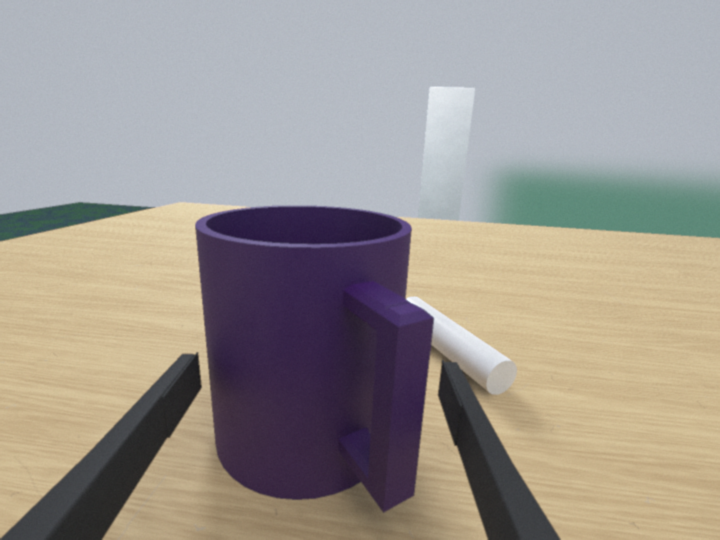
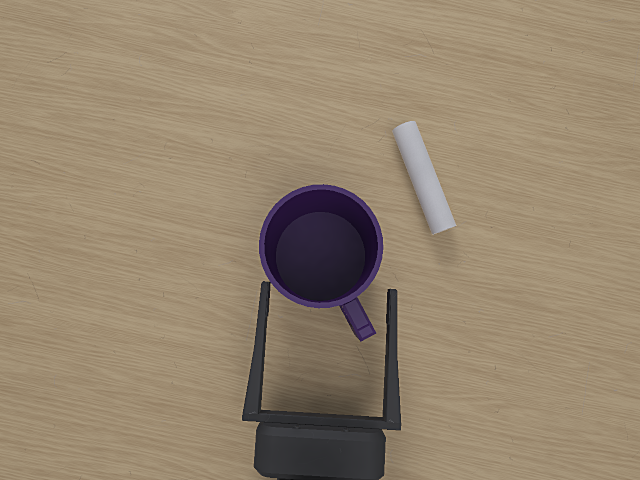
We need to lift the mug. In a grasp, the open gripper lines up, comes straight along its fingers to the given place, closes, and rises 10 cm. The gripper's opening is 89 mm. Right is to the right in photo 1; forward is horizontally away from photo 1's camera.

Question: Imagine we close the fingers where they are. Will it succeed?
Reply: Yes.
